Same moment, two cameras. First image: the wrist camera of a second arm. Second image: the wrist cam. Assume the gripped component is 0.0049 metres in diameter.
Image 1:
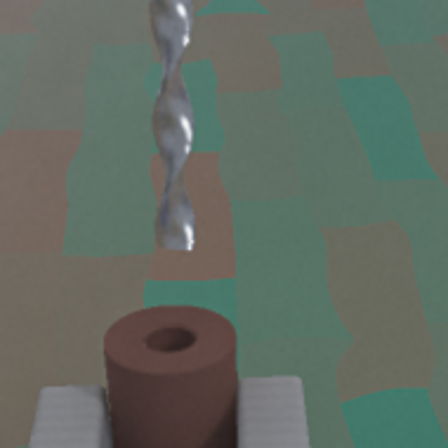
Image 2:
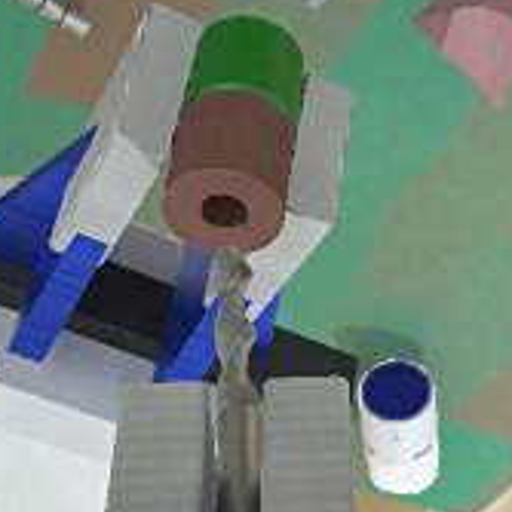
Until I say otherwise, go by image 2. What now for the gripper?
Tilt the gripped component's tail end 6° left and 14° to the far side, pivoting on its leading end. Move the gripped component 2.1 mm left and 3.3 mm to the far side. Then guide it straight in.
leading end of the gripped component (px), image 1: (175, 247)
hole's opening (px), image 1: (170, 337)
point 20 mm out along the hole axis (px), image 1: (160, 185)
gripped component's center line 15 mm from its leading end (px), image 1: (173, 120)
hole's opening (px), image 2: (223, 213)
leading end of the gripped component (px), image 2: (233, 256)
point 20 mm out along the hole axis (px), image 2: (203, 329)
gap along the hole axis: 10.3 mm
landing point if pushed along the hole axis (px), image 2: (242, 198)
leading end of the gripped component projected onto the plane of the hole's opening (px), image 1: (179, 321)
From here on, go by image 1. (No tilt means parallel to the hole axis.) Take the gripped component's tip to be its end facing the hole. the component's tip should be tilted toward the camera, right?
no
